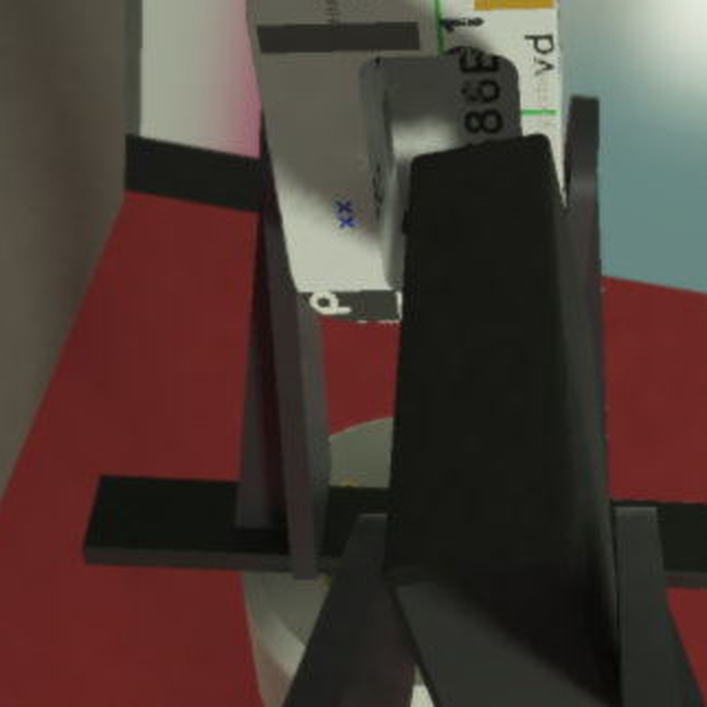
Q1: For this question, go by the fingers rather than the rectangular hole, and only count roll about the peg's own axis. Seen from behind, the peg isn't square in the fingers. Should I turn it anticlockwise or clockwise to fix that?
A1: clockwise
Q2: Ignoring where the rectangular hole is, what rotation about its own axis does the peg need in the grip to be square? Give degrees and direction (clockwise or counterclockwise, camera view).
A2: 8° clockwise
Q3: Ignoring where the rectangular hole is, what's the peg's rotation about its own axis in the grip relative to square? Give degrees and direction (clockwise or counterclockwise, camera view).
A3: 8° counterclockwise
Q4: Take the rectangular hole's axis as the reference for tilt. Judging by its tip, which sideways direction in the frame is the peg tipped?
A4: Left
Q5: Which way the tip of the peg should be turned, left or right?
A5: It should be turned to the right.
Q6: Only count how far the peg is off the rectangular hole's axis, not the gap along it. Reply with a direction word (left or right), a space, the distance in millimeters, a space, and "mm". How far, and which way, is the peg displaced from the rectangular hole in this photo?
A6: right 8.5 mm
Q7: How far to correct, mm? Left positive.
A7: 8.5 mm
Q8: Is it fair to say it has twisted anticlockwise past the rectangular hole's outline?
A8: Yes
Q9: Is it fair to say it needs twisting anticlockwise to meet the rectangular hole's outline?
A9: No
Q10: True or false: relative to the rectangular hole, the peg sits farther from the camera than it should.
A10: True
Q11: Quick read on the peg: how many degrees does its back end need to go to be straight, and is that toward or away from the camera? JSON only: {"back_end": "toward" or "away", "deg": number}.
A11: {"back_end": "toward", "deg": 4}
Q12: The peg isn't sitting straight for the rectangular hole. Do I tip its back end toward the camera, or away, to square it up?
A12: Toward
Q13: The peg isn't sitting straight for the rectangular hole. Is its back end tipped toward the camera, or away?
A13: Away
